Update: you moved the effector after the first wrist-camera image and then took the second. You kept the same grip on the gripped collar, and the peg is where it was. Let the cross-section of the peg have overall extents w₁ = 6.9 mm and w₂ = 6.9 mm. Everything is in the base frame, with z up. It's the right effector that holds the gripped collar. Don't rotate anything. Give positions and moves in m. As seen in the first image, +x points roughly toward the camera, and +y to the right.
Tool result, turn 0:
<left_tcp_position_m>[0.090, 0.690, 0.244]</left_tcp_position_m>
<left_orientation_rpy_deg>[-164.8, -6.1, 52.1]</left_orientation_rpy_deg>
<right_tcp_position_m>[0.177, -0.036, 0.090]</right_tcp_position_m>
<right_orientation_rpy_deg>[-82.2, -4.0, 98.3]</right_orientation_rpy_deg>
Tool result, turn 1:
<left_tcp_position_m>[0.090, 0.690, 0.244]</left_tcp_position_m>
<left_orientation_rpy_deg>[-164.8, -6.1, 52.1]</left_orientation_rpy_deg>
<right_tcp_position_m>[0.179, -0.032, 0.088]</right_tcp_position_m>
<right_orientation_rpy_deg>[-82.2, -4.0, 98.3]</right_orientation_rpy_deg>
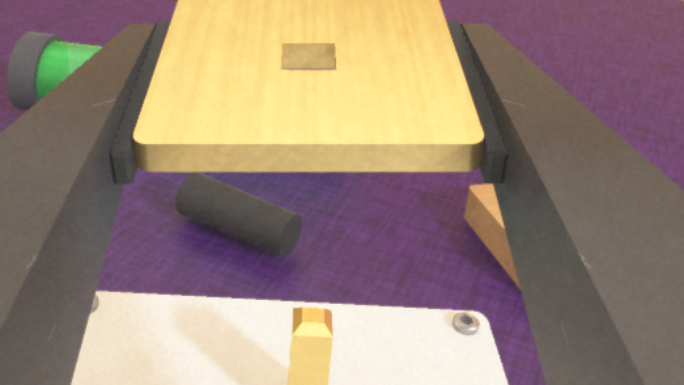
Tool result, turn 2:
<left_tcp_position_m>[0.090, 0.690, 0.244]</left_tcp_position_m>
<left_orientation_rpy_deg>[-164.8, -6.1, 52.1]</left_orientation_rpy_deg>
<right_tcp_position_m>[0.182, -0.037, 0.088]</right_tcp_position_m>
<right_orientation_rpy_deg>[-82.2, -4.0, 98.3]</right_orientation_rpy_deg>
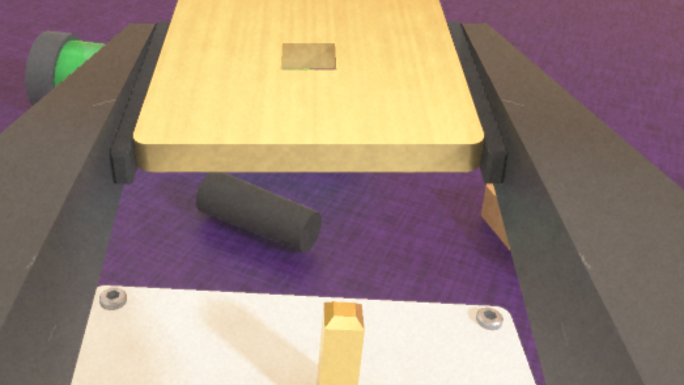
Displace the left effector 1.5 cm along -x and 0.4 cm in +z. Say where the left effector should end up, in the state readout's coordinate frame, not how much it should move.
[0.075, 0.690, 0.248]
